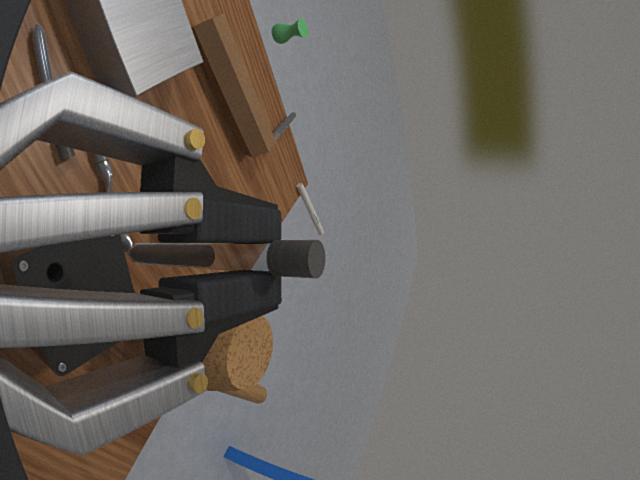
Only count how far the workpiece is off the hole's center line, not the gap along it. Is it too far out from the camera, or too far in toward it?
Too far out from the camera, 17 mm.
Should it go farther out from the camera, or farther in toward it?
Farther in toward the camera, 17 mm.
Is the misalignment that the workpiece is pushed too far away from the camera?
Yes
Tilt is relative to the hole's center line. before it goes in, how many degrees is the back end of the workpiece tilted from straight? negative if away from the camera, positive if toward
+2°
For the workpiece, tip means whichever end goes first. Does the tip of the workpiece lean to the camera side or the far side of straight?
It leans to the far side, by 2°.
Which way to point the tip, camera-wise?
Toward the camera.
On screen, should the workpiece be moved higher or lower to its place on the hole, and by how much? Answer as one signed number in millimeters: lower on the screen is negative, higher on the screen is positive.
-18 mm
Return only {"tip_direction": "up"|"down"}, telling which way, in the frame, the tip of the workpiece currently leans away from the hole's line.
{"tip_direction": "down"}
